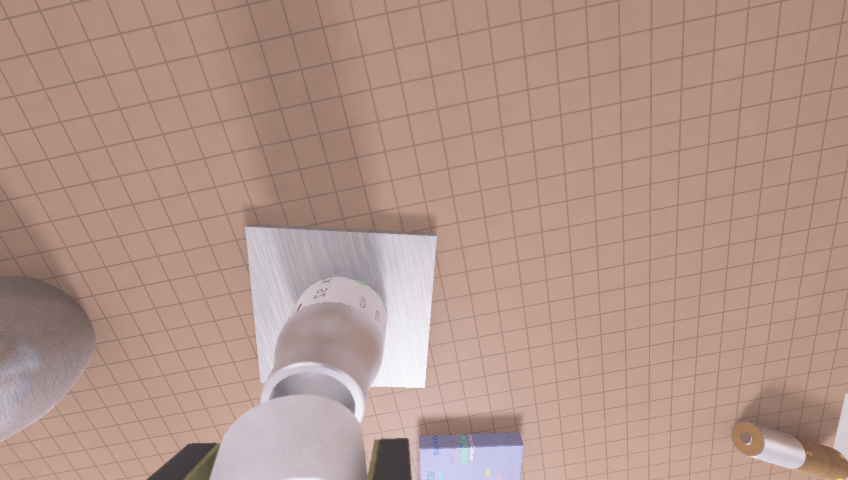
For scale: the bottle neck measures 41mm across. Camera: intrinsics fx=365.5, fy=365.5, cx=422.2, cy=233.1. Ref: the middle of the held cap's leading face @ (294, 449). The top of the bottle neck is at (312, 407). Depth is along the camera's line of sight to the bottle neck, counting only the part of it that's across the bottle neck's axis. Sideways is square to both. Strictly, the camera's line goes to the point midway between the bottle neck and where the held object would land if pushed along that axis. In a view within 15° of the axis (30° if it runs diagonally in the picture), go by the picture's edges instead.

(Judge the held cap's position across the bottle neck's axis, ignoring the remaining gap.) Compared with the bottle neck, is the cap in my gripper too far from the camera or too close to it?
It's too close to the camera.

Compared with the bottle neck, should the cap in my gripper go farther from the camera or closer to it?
It should go farther from the camera.

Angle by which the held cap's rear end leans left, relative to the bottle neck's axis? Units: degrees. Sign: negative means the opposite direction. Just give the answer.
-11

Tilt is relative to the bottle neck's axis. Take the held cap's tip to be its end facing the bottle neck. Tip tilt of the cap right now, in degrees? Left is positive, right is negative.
+11°

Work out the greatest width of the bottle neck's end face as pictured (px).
102 px

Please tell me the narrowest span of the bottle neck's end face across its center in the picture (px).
79 px

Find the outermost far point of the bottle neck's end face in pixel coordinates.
(300, 443)

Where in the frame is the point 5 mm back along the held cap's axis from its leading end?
(293, 462)

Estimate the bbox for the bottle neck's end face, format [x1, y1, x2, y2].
[261, 365, 362, 445]

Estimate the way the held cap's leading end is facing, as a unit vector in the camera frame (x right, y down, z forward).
[-0.24, -0.32, 0.92]

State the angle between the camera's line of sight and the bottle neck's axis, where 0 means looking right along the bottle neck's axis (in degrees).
46°

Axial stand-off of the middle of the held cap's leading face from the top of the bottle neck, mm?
21 mm

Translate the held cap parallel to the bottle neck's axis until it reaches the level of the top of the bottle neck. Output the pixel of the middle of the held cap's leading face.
(310, 402)
